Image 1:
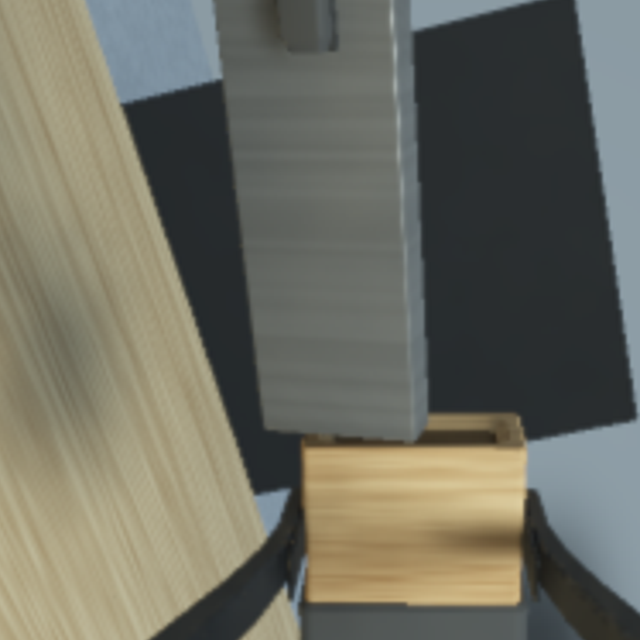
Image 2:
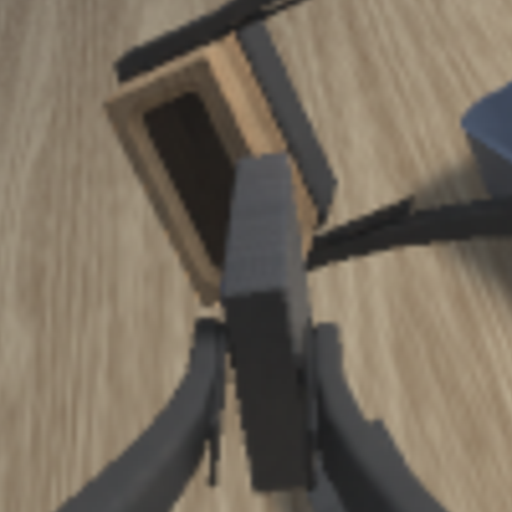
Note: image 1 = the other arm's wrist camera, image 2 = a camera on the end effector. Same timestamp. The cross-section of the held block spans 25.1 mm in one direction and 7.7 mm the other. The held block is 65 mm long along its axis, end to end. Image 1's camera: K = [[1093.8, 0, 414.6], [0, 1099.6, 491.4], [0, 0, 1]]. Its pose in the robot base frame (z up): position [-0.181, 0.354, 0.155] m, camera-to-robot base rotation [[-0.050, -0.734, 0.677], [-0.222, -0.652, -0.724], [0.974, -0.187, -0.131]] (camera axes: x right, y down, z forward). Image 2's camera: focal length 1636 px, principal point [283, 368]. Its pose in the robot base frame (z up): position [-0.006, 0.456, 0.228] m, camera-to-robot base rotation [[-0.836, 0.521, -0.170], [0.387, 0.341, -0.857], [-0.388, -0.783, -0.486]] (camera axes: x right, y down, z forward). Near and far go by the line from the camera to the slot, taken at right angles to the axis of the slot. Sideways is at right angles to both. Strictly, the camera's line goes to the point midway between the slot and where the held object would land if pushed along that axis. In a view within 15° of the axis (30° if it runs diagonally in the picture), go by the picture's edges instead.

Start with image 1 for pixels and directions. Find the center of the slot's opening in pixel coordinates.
[414, 429]
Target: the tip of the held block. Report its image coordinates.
[346, 427]
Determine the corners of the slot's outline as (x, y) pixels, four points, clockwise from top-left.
[333, 418], [495, 419], [499, 439], [329, 438]
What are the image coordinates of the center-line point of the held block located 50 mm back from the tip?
[318, 88]
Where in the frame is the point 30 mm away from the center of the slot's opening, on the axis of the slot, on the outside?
[415, 242]
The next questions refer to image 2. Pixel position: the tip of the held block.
[274, 235]
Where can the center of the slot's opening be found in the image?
[204, 185]
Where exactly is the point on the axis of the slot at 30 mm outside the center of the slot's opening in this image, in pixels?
[173, 237]
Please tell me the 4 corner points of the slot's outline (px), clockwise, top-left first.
[136, 116], [194, 90], [272, 252], [214, 277]
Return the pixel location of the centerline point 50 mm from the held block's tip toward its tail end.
[271, 349]
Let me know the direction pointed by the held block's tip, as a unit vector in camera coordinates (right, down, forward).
[0.00, -0.35, 0.94]
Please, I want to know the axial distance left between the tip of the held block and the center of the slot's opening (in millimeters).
3 mm
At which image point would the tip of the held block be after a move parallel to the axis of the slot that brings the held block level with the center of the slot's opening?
[276, 230]
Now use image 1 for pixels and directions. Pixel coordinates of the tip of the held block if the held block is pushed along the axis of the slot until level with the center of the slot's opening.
[346, 443]
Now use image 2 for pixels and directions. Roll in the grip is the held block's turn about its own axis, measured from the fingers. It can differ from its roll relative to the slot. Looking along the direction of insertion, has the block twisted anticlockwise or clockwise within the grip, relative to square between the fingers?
anticlockwise
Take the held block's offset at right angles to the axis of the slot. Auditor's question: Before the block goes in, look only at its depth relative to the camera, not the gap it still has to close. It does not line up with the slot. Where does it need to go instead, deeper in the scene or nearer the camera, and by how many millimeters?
Nearer the camera, 1 mm
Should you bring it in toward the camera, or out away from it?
In toward the camera
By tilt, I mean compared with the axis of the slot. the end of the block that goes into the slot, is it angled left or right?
left
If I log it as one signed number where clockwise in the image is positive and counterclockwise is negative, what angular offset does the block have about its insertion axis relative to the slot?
17°
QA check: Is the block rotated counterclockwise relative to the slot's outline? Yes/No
No
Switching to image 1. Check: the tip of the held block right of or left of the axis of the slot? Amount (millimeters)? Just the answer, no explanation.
Left, 11 mm
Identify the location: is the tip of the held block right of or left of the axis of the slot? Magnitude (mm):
Left, 11 mm
